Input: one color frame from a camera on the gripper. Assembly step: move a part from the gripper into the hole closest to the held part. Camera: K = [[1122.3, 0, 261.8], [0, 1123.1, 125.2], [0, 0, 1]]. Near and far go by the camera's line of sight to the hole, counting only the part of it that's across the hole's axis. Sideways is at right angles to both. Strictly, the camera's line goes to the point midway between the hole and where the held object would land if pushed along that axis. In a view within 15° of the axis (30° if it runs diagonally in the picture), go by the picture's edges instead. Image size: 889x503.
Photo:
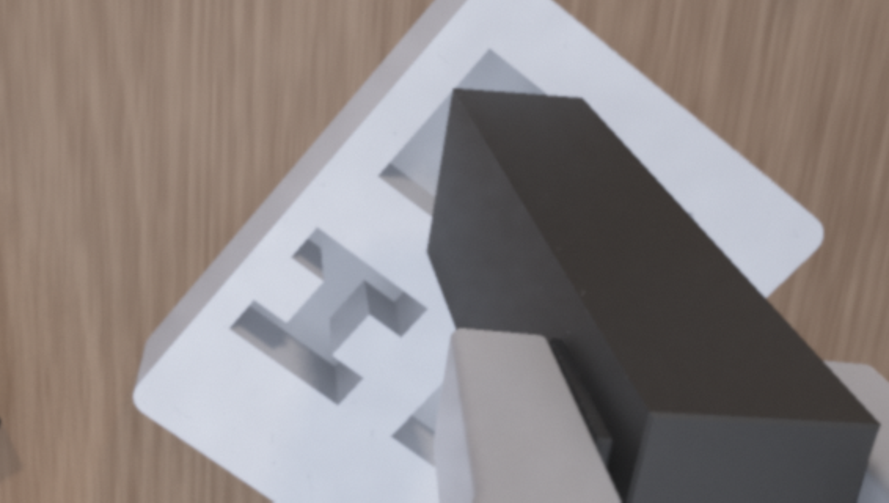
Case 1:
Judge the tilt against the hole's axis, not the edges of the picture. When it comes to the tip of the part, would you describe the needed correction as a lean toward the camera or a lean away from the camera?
Away
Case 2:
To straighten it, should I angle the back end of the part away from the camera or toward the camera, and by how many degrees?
Toward the camera, 4 degrees
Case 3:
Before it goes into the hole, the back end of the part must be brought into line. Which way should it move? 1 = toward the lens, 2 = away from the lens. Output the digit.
1
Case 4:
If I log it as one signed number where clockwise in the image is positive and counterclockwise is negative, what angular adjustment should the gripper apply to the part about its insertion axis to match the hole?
33°
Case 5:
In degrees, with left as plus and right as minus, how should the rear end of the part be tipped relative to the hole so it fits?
+2°
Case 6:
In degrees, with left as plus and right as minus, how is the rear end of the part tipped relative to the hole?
-2°
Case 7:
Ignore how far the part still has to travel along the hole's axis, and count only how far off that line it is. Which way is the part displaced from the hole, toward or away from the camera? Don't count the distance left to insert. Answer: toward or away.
toward
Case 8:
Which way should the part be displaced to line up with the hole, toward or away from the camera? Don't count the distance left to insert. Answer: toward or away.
away
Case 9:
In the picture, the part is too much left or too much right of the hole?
Too much right
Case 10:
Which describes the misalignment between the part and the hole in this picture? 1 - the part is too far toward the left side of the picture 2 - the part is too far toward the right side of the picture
2
